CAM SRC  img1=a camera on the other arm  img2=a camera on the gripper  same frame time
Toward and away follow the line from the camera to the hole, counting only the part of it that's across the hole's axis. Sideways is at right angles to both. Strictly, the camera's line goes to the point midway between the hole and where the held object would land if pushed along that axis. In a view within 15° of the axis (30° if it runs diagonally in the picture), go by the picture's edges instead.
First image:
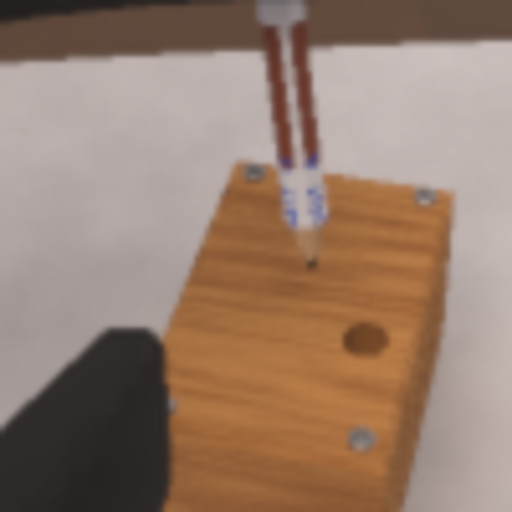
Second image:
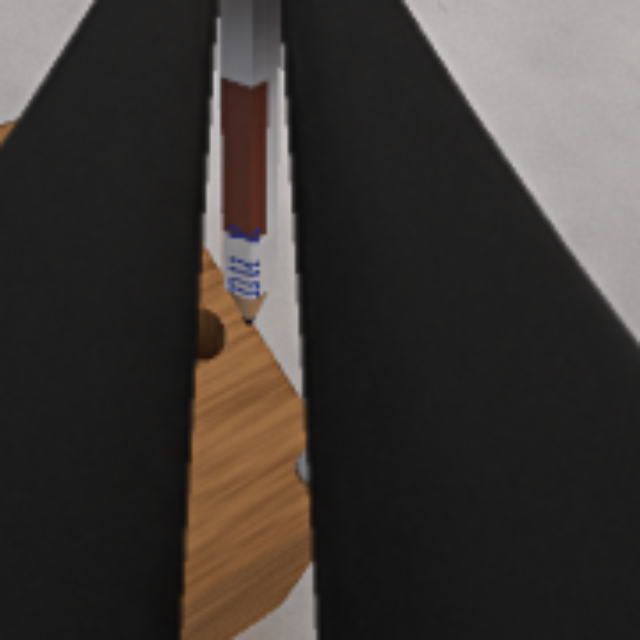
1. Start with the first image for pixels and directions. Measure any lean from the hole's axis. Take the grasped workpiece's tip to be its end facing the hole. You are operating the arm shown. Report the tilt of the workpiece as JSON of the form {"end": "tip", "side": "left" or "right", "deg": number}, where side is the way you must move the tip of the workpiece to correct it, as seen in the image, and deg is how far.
{"end": "tip", "side": "left", "deg": 6}
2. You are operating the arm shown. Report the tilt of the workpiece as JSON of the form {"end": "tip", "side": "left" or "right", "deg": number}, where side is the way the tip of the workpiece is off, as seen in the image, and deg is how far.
{"end": "tip", "side": "right", "deg": 6}
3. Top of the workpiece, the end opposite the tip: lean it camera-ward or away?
Camera-ward
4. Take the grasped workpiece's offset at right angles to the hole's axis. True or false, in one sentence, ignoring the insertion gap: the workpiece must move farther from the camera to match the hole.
True, it must move farther from the camera.
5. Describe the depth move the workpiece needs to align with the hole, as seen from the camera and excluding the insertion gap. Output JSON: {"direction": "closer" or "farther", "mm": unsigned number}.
{"direction": "farther", "mm": 10.4}
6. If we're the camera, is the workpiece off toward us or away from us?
toward us
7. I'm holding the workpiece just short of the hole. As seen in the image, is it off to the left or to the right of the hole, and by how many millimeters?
To the left, 9.6 mm
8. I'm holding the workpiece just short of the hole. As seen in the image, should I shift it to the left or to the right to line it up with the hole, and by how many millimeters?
To the right, 9.6 mm
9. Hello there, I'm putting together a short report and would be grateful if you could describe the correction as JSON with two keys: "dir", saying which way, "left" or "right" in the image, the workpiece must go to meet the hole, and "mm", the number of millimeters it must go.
{"dir": "right", "mm": 9.6}
